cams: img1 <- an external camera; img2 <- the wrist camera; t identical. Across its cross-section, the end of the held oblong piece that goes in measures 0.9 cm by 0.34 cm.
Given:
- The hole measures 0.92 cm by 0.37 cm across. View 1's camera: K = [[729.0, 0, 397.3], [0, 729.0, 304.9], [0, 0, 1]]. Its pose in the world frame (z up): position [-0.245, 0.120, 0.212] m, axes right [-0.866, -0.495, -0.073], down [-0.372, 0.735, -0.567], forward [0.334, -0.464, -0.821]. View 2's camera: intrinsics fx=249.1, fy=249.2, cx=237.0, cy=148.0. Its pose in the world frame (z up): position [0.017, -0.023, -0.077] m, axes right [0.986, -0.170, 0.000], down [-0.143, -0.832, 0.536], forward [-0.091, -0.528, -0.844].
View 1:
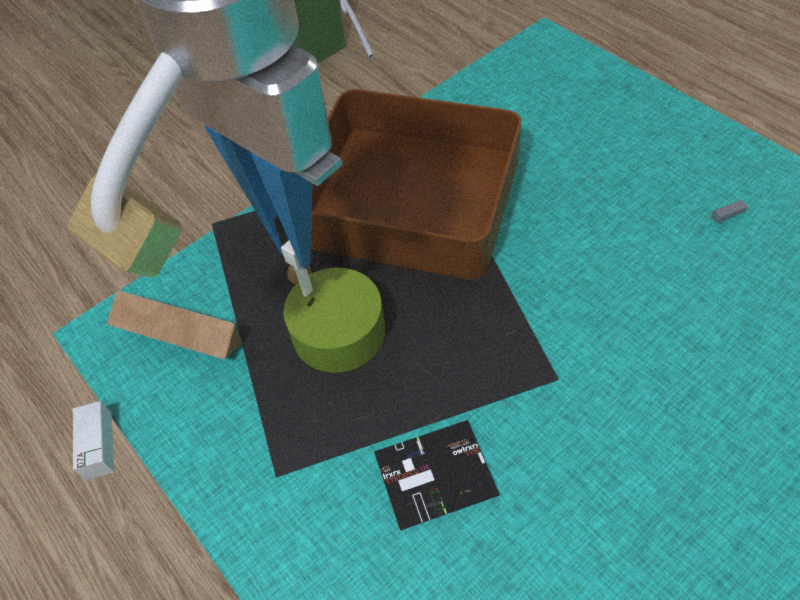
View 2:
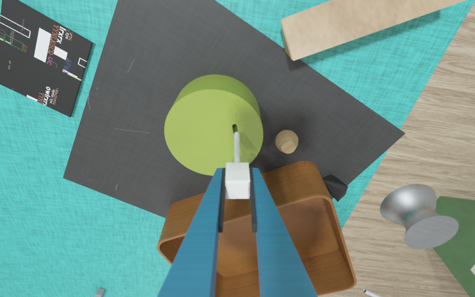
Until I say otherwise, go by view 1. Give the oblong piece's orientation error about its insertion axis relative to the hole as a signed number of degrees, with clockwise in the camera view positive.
9.8°
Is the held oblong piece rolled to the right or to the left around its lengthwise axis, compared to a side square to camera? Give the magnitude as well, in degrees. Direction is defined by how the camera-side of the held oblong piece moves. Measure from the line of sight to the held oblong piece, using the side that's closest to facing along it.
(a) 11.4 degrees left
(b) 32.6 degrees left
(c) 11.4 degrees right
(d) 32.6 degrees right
d
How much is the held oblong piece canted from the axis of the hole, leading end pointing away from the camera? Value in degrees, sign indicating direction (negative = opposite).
-0.5
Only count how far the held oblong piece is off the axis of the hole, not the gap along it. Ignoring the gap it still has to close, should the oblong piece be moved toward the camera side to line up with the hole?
Yes
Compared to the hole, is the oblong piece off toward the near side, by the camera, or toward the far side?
Toward the far side, 1.2 mm.
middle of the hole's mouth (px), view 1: (311, 301)
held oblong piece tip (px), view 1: (308, 292)
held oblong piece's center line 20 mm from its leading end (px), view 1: (303, 276)
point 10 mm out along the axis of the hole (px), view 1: (309, 294)
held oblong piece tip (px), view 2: (236, 137)
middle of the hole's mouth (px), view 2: (235, 129)
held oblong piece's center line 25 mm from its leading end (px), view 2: (237, 156)
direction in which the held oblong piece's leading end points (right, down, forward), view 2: [-0.01, -0.53, 0.84]
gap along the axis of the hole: 10.7 mm
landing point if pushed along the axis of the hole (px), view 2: (236, 130)
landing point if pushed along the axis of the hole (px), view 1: (310, 300)
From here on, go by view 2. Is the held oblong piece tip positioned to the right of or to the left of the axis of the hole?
right
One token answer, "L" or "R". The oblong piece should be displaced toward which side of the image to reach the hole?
L
